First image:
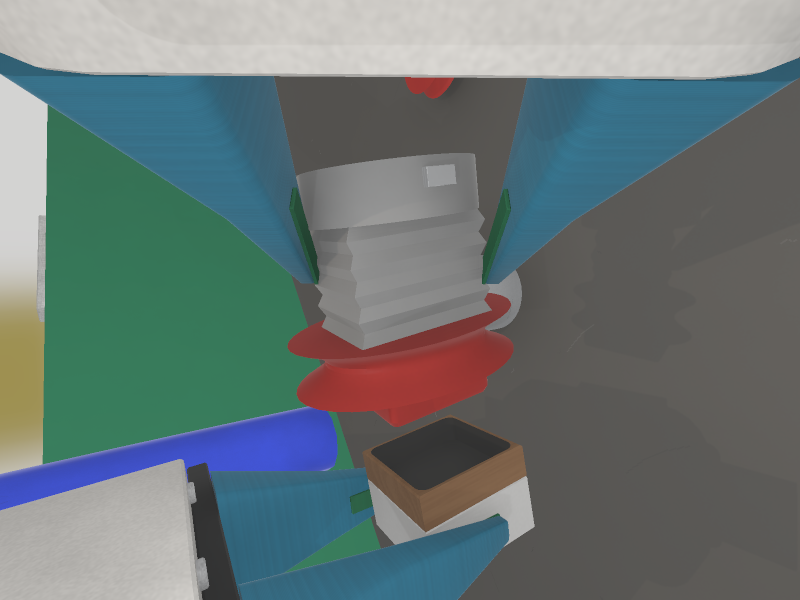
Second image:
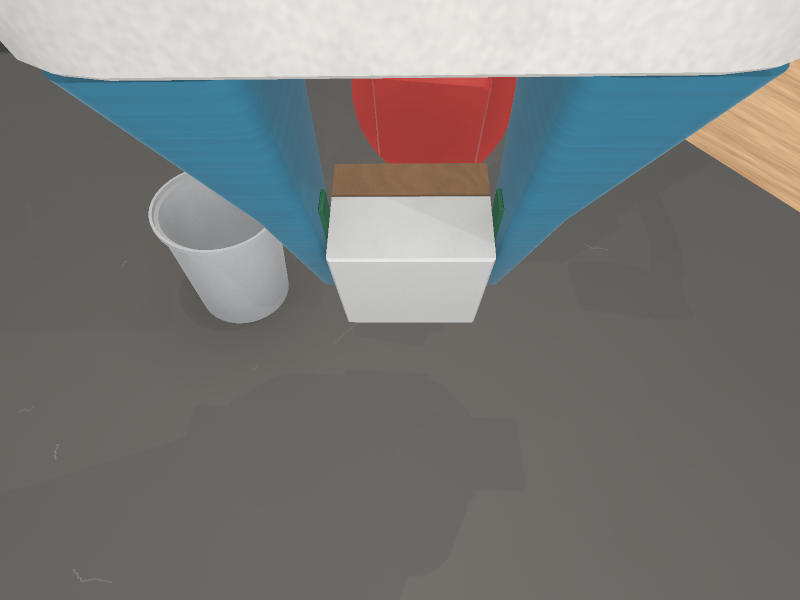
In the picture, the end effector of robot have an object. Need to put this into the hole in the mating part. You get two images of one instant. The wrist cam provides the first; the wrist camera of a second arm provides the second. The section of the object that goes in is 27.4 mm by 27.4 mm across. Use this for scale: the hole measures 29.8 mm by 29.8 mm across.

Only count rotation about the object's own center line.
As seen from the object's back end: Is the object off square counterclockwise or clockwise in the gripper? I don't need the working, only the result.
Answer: counterclockwise

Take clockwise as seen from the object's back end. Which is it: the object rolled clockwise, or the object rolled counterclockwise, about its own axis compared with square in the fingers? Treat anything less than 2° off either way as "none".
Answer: counterclockwise

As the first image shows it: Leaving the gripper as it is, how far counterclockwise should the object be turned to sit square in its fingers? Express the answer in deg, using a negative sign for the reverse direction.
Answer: -30.5
